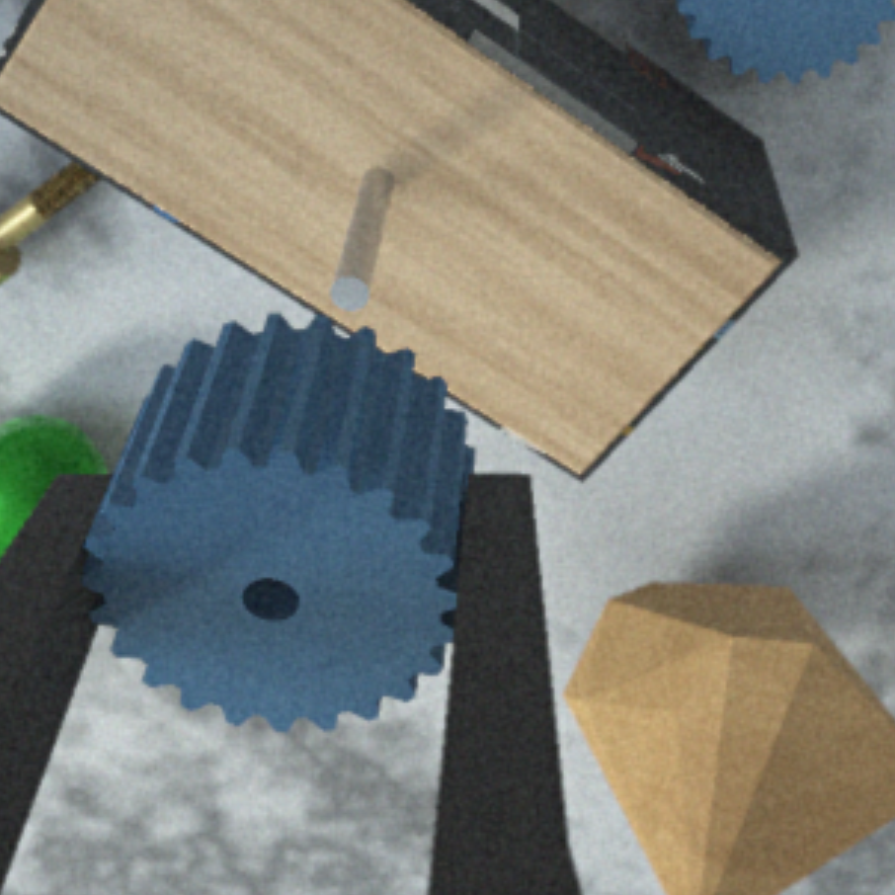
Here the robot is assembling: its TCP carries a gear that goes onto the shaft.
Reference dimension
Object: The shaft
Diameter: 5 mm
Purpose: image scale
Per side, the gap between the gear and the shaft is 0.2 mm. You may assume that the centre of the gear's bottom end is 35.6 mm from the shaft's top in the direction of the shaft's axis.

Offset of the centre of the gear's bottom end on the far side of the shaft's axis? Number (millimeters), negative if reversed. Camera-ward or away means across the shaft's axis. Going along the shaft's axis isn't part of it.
-0.7
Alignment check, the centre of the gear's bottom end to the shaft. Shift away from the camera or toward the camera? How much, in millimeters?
Away, 0.7 mm
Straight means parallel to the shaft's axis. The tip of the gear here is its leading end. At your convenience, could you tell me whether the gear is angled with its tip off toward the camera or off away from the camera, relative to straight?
Toward
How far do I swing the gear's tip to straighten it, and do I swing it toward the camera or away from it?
4°, away from the camera
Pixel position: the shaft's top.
(349, 293)
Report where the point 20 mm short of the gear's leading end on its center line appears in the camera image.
(273, 590)
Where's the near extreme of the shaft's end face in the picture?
(353, 277)
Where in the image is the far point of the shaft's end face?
(345, 310)
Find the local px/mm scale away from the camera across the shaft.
6.8
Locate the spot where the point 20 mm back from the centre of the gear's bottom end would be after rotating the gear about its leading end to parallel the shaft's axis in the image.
(274, 579)
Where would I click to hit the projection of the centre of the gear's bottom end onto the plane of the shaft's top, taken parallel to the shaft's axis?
(348, 288)
